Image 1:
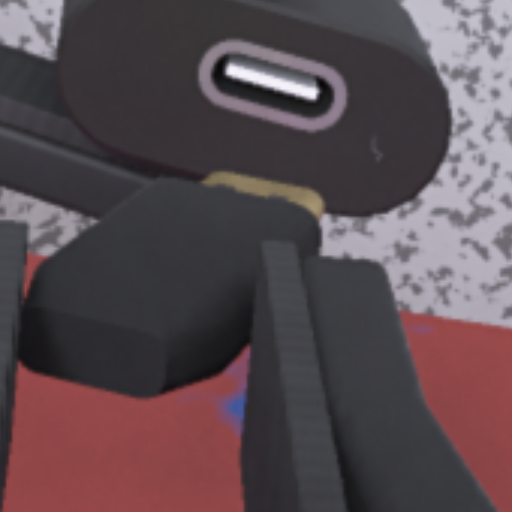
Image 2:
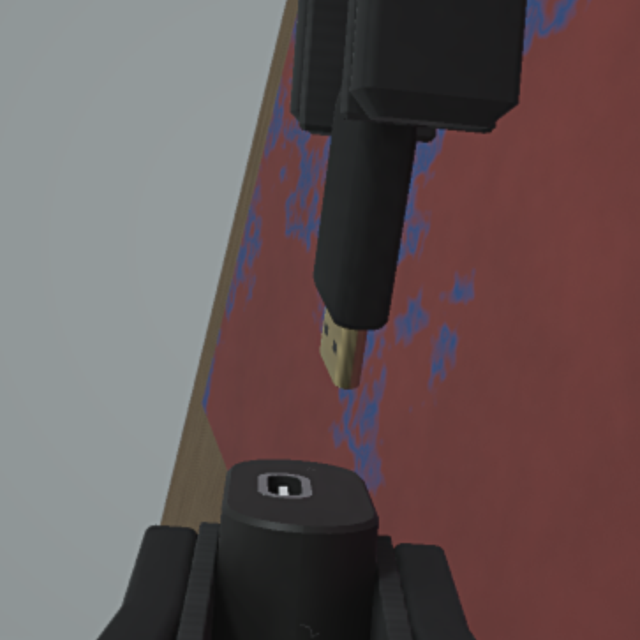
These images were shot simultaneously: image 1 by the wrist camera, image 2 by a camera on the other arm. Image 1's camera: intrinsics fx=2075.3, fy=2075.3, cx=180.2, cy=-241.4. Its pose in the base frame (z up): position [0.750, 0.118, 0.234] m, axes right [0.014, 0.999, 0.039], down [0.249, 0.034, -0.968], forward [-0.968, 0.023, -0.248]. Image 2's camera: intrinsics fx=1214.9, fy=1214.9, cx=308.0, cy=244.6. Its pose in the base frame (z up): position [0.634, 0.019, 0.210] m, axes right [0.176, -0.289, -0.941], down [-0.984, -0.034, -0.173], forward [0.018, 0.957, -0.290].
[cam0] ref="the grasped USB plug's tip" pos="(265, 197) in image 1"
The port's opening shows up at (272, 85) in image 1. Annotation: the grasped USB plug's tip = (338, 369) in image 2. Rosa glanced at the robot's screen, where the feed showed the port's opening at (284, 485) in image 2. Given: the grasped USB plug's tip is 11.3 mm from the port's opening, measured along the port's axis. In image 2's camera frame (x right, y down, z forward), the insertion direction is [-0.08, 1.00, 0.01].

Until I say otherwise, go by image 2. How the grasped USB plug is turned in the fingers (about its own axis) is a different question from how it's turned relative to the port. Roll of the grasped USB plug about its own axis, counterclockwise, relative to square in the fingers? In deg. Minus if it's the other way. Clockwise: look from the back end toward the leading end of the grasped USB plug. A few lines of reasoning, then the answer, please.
Across its leading end, its midline runs from (326, 369) to (351, 369)
Square in the fingers, that would run from (326, 369) to (351, 369)
So it's rolled about 0°
Answer: 0
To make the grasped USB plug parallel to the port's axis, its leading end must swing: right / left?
right
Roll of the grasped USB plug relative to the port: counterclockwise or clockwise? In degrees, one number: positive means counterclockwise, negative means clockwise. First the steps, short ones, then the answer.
Across its leading end, its midline runs from (326, 369) to (351, 369)
Matched to the port, that would run from (325, 368) to (351, 371)
So it's rolled about 12° counterclockwise
Answer: +12
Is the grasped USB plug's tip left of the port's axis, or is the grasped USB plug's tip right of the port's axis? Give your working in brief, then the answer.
Leading end at (338, 369), port at (284, 485)
Gap along the axis ≈ 11.3 mm
Pushed straight in, it lands at (329, 488)
Its miss has a component of 45.1 px right
Scale that way ≈ 10.54 px/mm
Offset = 45.1 / 10.54 = 4.3 mm
Answer: right
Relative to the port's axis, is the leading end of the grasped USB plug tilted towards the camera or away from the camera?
away
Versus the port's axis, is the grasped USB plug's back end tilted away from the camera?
no
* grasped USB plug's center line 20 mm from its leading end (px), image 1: (159, 290)
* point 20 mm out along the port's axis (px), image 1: (292, 183)
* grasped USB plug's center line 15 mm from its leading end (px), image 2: (360, 222)
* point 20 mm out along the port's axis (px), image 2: (300, 275)
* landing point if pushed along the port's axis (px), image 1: (255, 141)
